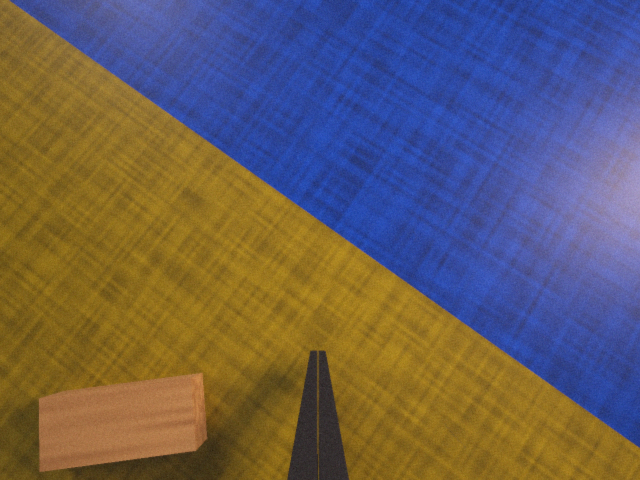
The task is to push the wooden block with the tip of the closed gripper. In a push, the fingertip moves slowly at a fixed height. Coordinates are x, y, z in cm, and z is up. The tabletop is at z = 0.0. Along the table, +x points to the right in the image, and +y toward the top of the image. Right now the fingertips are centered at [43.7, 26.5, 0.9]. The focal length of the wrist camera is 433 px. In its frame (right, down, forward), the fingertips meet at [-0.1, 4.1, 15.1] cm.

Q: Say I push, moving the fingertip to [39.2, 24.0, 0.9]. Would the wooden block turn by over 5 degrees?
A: Yes

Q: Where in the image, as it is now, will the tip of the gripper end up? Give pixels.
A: [185, 433]

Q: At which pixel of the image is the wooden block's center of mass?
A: [126, 419]

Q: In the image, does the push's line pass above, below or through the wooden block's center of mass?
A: Below it

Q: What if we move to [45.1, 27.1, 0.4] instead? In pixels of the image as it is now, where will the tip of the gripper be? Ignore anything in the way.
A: [358, 338]

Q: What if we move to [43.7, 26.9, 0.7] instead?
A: [318, 345]

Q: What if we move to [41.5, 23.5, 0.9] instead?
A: [252, 450]
